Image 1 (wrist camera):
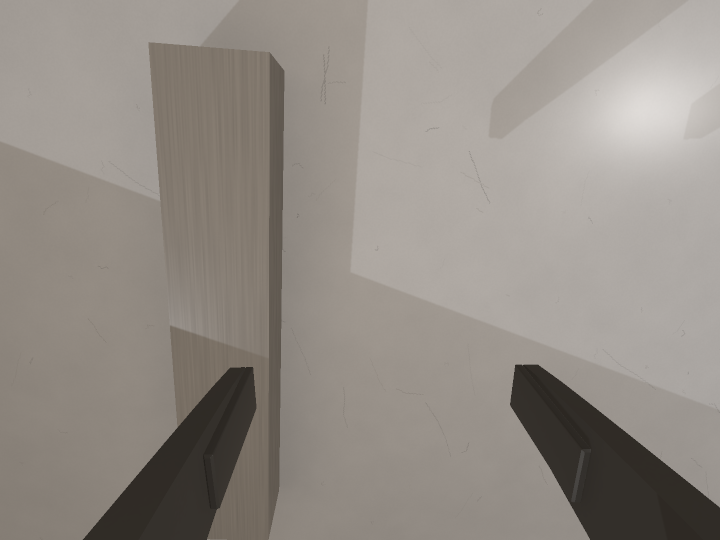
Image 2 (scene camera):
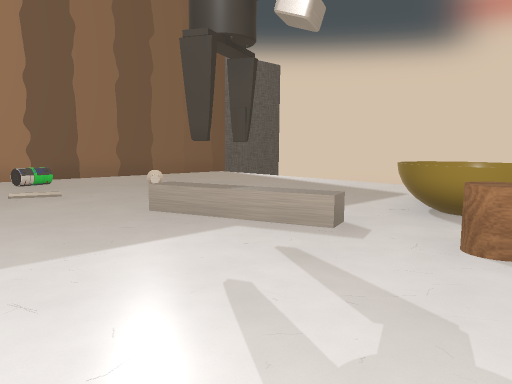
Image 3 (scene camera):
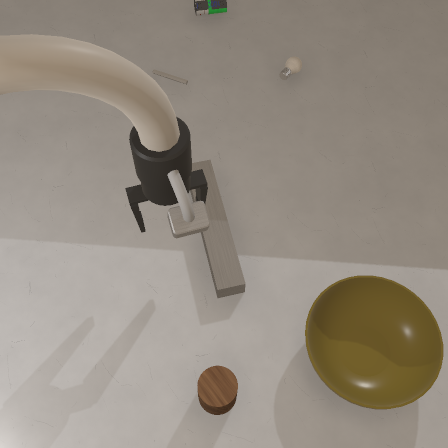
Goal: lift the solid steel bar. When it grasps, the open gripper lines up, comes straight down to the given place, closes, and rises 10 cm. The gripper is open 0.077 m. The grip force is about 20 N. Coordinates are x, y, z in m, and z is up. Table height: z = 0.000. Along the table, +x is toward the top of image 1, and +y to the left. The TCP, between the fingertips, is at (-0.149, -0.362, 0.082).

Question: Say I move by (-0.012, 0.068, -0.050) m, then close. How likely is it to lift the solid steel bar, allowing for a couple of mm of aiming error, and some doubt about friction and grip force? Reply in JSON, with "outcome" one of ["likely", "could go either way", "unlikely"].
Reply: {"outcome": "could go either way"}

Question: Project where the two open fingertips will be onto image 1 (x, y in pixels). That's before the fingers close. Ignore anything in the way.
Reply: (123, 346) and (305, 344)

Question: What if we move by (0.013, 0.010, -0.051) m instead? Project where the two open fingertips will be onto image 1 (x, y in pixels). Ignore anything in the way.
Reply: (258, 289) and (443, 288)

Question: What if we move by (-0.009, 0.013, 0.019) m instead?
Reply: (187, 462) and (487, 457)

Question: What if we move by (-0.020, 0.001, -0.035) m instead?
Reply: (276, 380) and (468, 378)

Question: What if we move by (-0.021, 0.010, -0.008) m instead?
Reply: (236, 429) and (466, 426)
